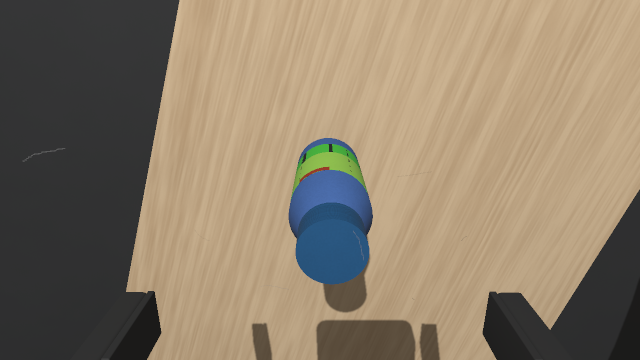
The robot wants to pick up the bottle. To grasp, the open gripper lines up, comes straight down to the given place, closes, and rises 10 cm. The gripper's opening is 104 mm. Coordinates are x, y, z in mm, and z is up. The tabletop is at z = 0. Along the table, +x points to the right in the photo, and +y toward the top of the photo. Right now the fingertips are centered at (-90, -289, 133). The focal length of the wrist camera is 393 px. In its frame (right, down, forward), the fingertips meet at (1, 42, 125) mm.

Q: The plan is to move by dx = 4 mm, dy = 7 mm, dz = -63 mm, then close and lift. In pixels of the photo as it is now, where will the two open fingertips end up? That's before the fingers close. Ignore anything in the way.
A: (219, 211) and (443, 211)

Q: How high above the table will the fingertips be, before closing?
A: 70 mm

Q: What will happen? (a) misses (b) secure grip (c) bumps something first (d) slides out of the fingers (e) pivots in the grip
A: b

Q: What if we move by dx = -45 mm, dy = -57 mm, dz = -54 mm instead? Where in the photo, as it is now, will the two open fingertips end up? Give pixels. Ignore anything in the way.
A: (127, 335) and (335, 336)

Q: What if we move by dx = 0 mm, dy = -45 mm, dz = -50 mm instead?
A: (212, 322) and (430, 323)
